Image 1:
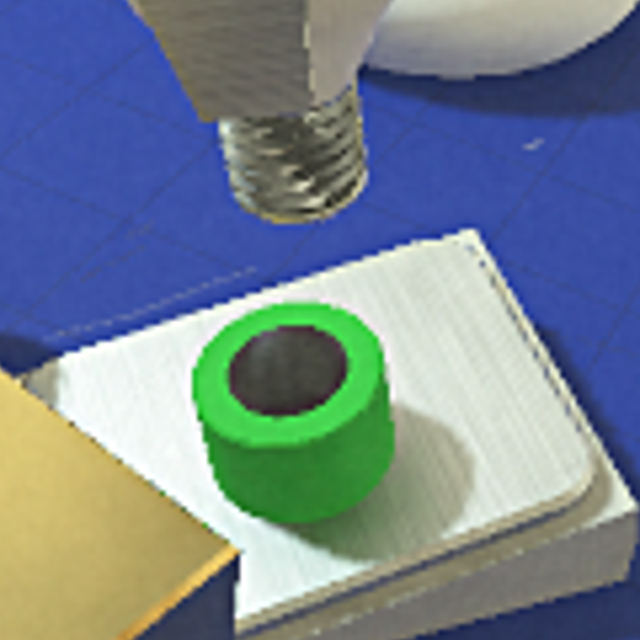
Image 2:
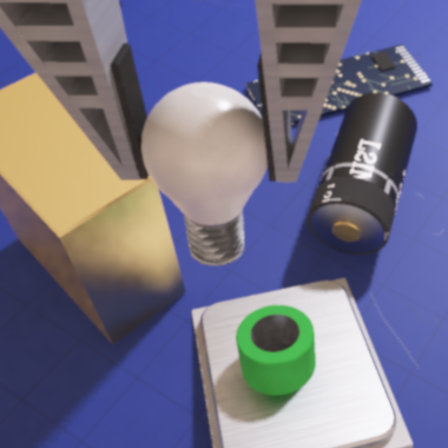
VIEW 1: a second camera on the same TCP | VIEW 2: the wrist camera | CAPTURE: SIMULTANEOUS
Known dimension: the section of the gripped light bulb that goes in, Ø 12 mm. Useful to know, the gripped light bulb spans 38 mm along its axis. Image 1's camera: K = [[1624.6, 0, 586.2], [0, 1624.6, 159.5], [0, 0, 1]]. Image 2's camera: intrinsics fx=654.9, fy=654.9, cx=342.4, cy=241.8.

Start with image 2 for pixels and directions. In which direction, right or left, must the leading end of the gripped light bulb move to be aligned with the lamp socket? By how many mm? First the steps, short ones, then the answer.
Leading end at [217, 248], lamp socket at [275, 332]
Gap along the axis ≈ 34.6 mm
Pushed straight in, it lands at [235, 349]
Its miss has a component of 41.3 px left
Scale that way ≈ 3.97 px/mm
Offset = 41.3 / 3.97 = 10.4 mm
=> Right, 10.4 mm
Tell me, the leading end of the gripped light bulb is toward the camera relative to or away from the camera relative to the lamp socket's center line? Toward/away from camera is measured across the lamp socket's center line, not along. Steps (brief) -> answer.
Image 2: leading end at [217, 248], lamp socket at [275, 332]
Image 1: leading end at [300, 183], lamp socket at [288, 369]
Let g be the gap along the axis, d the offset away from image 2's camera, and s the offset to the right in image 2
s ≈ -10.4 mm
In image 2 it looks 19.6 mm out along the axis: 0.65 g + 0.76 d + 0.04 s = 19.6
In image 1 it looks 4.1 mm across the axis (right is positive): -1.0 d - 0.09 s = 4.1
Solving: g = 34.5 mm, d = -3.2 mm
=> Toward
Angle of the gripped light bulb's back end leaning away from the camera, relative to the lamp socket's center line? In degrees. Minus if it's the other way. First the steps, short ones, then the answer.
Leading end at [217, 248]
30 mm back along its center line: [205, 130]
If it were straight, that would be at [195, 129]
The difference has a component of 2.0 px toward the camera
At about 2.88 px/mm, that's 2.0 / 2.88 = 0.7 mm
Its back end leans asin(0.7 / 30) = 1° that way, so its leading end points away from the camera
=> -1
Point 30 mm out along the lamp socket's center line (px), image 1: [245, 157]
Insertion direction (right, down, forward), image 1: [0.01, 0.74, 0.67]
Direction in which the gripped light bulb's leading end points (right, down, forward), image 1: [0.01, 0.78, 0.62]
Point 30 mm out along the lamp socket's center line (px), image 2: [265, 247]
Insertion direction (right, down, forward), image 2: [0.01, 0.74, 0.67]
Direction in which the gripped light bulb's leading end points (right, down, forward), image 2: [-0.06, 0.73, 0.68]
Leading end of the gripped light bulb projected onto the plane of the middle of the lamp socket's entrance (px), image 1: [343, 434]
